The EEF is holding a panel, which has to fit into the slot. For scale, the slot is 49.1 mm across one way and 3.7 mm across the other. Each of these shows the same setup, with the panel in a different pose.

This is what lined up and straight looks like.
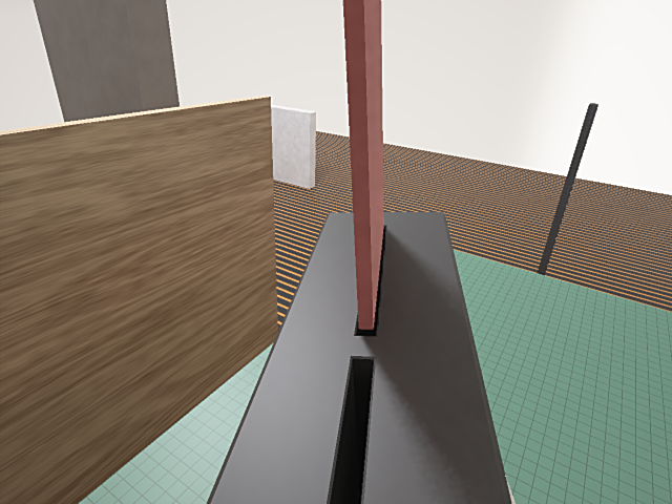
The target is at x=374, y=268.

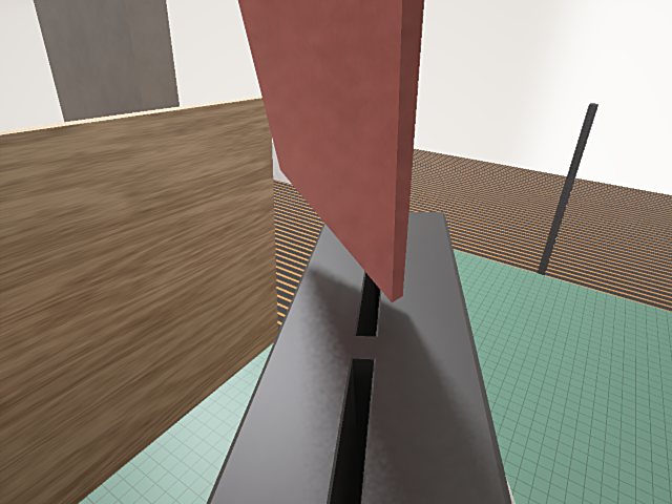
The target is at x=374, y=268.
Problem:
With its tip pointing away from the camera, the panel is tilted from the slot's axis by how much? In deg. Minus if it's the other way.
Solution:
25
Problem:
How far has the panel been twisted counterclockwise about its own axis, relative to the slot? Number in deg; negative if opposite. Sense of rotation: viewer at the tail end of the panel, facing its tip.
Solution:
38
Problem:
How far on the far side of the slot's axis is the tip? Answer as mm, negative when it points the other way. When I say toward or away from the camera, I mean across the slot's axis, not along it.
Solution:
2
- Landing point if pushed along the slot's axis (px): x=336, y=265

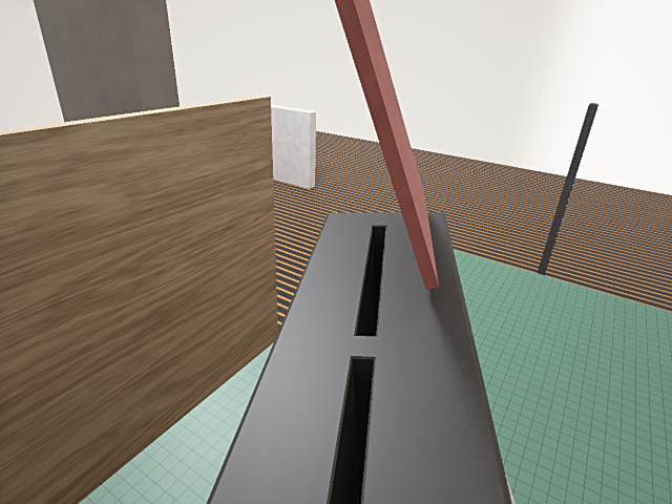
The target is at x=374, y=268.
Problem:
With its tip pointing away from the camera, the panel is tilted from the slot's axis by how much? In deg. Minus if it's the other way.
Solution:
3
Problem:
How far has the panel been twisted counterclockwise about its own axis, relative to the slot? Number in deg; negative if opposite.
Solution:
1
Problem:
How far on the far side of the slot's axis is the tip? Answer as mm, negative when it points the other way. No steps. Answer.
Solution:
12
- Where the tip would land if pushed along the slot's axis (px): x=424, y=244

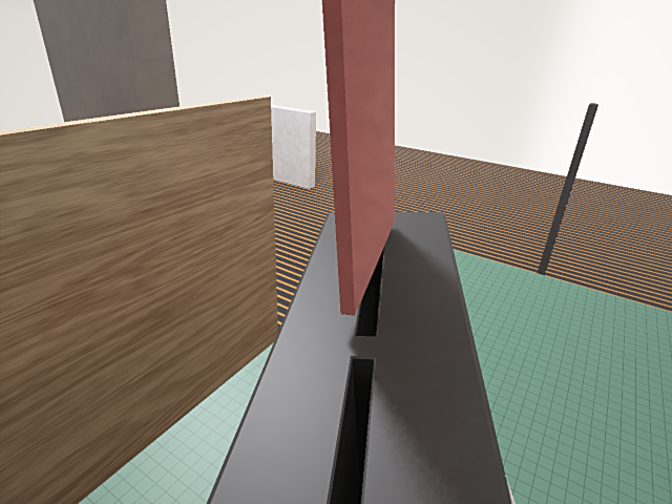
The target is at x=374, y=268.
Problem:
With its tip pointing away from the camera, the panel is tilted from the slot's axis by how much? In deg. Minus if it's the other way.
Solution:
-3
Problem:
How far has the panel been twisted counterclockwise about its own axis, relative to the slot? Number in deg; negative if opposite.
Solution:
-7
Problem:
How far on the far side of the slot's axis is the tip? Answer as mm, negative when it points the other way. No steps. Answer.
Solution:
0
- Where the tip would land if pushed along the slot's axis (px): x=373, y=268

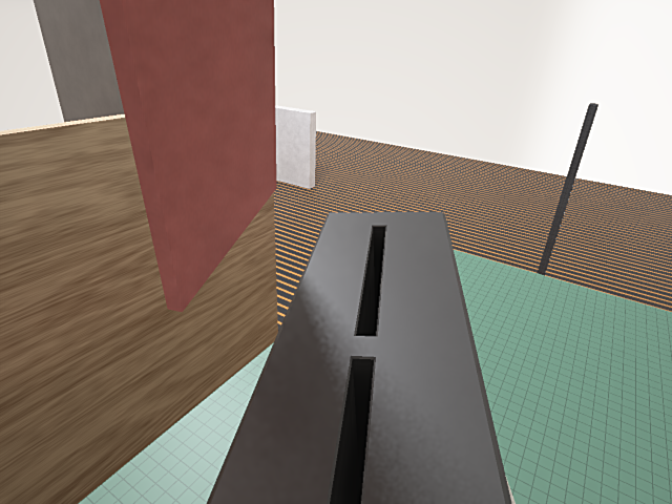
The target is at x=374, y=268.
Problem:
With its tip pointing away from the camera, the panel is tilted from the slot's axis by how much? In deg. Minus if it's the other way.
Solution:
9
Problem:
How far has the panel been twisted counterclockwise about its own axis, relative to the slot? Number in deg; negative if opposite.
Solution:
-4
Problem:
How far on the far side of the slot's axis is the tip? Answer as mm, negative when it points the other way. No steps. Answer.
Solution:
-1
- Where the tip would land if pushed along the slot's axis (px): x=243, y=283

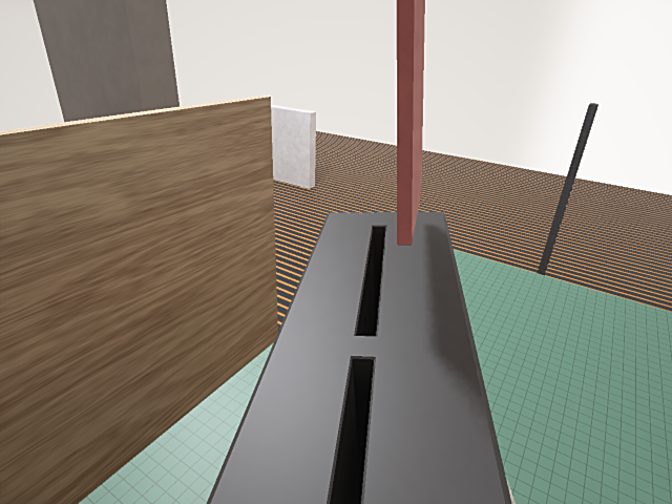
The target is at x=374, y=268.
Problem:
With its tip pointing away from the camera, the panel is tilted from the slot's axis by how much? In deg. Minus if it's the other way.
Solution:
-7
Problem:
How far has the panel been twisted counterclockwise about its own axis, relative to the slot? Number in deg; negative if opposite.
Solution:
-4
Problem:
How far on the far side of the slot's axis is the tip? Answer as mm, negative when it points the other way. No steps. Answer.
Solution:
8
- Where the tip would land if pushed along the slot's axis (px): x=411, y=251
